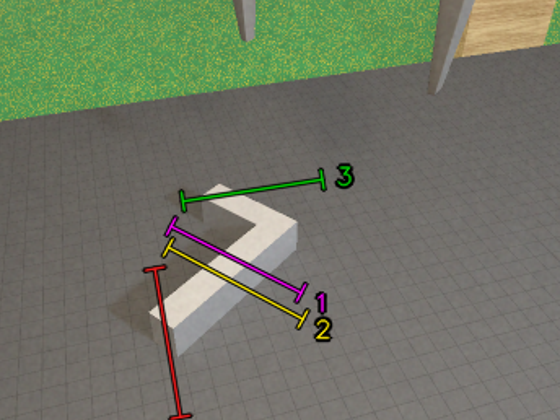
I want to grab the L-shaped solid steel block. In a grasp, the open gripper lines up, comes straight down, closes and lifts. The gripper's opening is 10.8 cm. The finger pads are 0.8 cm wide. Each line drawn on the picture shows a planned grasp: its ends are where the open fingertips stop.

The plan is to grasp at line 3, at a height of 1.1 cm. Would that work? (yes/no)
no
